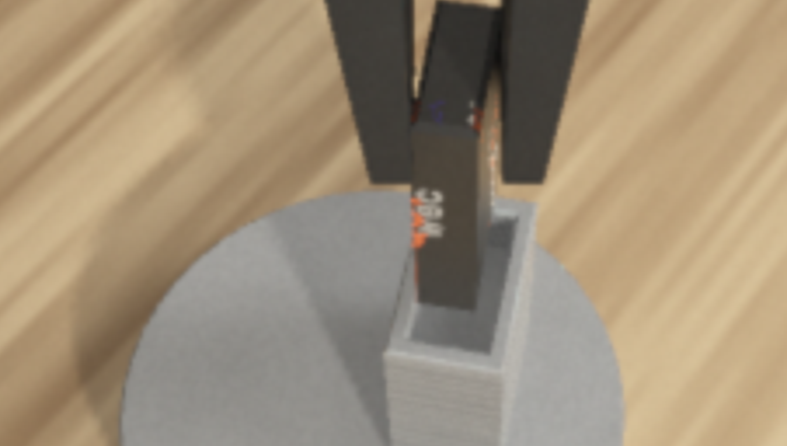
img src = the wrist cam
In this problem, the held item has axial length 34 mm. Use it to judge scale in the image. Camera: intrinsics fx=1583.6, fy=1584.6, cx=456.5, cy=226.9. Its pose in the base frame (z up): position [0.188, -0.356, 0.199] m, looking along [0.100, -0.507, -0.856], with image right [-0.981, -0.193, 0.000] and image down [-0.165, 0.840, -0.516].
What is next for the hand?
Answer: Turn the held item 2° clockwise, as seen from its back end. Then slide it straight in.

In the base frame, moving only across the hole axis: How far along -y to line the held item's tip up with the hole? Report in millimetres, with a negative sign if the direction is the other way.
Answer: -0.2

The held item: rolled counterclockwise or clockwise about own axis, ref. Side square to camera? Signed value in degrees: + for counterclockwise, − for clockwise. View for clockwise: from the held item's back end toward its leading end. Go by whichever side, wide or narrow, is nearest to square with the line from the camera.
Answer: -9

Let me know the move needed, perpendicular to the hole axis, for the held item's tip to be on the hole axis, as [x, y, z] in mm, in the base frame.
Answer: [-0.7, 0.2, 0.0]

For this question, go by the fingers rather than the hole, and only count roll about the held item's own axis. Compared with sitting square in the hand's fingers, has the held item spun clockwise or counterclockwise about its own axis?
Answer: Clockwise

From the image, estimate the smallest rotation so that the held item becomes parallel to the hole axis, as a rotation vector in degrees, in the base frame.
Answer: [0, 0, 0]

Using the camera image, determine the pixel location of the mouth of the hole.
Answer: [463, 274]

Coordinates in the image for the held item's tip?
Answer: [456, 249]

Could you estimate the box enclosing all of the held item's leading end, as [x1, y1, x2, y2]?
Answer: [424, 193, 488, 307]

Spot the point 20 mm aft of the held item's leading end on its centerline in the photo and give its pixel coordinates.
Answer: [456, 147]

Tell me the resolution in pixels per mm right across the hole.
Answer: 8.9

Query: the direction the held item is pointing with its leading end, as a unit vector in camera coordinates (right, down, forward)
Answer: [0.00, 0.52, 0.86]

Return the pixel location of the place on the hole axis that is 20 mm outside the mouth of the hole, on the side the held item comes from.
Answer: [463, 177]

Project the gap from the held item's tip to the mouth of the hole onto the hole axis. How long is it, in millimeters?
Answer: 4.9 mm

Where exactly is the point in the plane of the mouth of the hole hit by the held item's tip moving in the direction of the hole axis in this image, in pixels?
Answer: [456, 271]

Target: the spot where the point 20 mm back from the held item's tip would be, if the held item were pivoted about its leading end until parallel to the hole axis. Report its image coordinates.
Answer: [456, 147]

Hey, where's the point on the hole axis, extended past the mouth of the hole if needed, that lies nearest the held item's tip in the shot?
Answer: [463, 252]
